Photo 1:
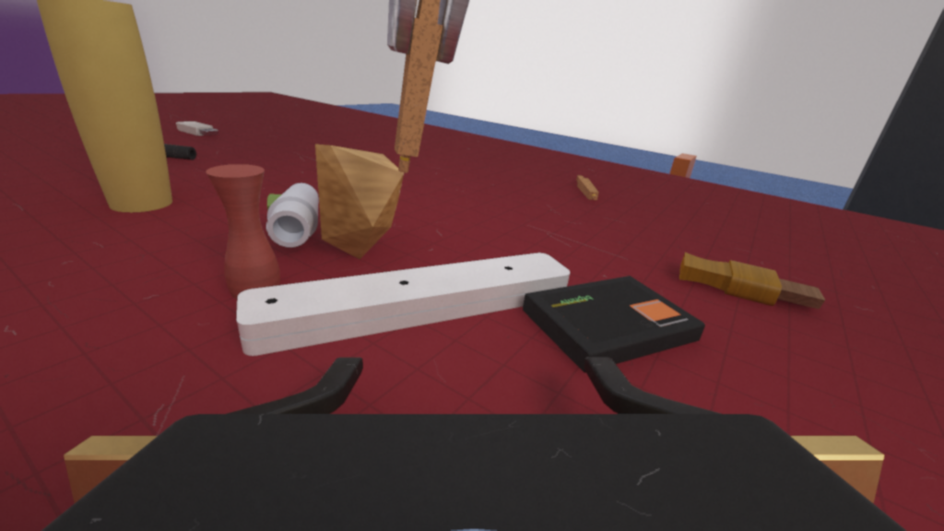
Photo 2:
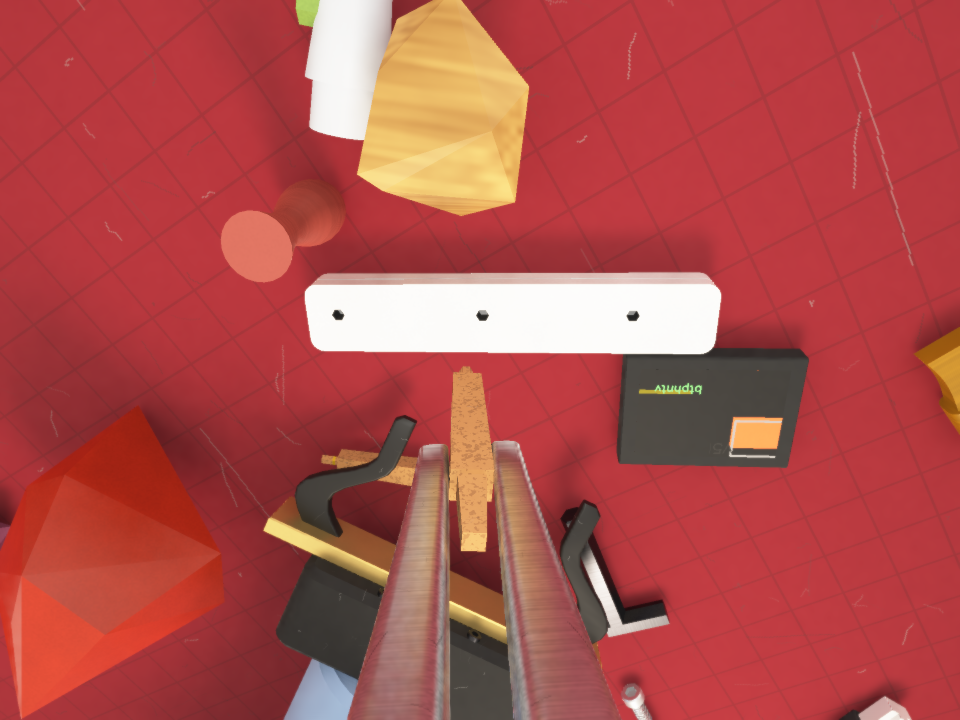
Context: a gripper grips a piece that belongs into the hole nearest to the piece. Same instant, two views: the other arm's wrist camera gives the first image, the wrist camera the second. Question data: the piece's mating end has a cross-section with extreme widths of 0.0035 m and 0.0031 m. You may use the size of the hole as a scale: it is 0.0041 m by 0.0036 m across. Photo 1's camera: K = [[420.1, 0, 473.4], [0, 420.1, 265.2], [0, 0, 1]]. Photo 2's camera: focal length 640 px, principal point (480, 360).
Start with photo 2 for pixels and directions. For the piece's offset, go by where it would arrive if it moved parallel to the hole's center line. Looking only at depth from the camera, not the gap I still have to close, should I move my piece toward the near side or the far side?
Toward the far side.

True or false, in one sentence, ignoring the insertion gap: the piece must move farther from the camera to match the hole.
True, it must move farther from the camera.

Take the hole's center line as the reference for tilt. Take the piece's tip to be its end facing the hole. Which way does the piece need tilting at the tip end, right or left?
Right

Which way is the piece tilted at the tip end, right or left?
Left

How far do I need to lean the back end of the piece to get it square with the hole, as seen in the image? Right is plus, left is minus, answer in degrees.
-8°

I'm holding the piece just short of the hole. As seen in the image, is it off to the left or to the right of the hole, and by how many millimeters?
To the left, 0.8 mm

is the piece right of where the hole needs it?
no

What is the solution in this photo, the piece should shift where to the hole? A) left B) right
B
